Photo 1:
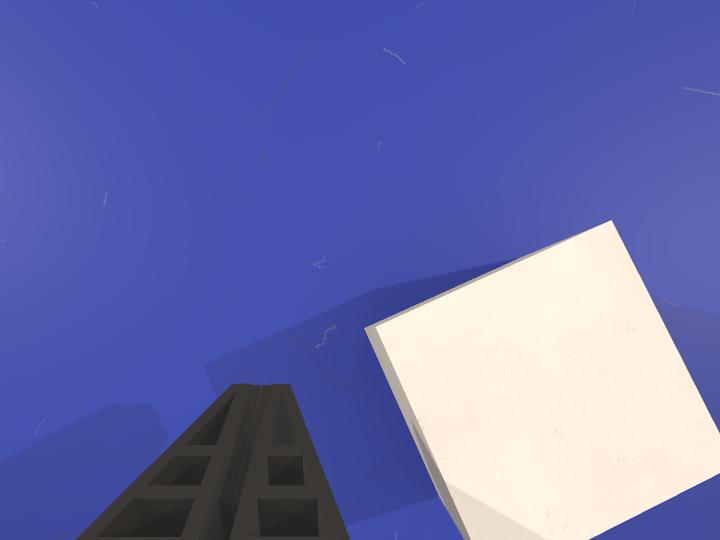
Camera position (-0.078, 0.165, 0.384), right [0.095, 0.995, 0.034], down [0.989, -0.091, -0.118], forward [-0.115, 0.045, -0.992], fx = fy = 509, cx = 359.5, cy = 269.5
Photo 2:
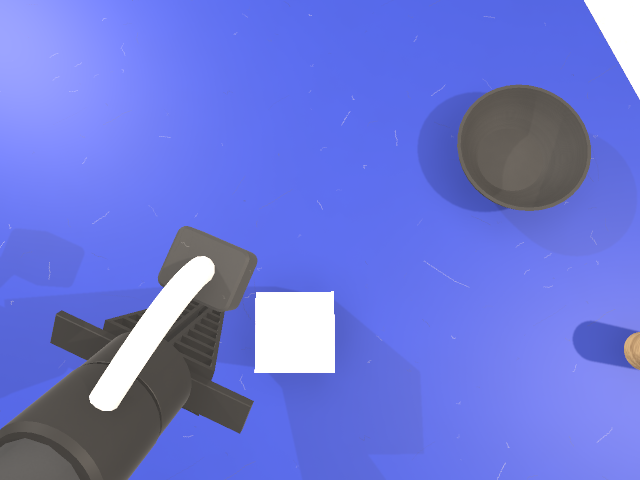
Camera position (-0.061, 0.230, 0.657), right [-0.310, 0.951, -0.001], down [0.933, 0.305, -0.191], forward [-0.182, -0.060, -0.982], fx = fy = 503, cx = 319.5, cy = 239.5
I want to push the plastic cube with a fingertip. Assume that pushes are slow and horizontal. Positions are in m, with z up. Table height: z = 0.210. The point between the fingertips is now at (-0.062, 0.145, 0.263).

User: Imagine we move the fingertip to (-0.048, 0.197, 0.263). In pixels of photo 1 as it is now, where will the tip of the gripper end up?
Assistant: (489, 446)

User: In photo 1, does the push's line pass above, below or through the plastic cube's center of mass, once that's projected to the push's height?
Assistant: Below it

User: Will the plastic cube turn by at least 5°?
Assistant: Yes.

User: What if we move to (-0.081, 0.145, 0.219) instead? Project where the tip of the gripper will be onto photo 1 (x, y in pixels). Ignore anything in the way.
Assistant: (280, 327)
